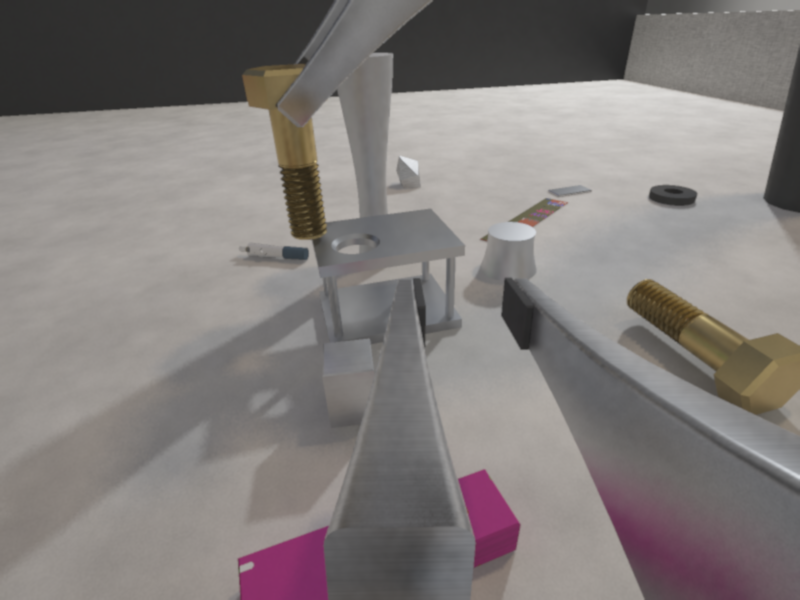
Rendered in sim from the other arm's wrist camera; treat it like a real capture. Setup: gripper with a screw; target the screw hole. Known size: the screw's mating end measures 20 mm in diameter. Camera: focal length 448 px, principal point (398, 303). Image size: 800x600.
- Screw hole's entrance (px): (355, 243)
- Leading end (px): (309, 233)
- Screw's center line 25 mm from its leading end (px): (302, 187)
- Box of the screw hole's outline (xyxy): [335, 234, 376, 252]
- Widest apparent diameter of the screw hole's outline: 41 px
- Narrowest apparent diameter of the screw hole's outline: 17 px
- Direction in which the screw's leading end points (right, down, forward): [0.04, 0.85, 0.53]

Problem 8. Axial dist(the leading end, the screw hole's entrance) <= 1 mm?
No
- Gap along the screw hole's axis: 3 mm
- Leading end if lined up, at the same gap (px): (355, 237)
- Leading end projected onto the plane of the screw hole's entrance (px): (310, 238)
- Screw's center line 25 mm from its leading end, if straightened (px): (302, 187)

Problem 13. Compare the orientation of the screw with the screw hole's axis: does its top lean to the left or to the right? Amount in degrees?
0°

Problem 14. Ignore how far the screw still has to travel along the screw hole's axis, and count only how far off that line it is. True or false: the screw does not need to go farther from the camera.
True

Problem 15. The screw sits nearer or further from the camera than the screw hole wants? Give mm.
Further, 13 mm.

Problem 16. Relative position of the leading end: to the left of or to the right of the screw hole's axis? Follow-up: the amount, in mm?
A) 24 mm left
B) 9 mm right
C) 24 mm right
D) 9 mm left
A
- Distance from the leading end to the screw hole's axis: 27 mm
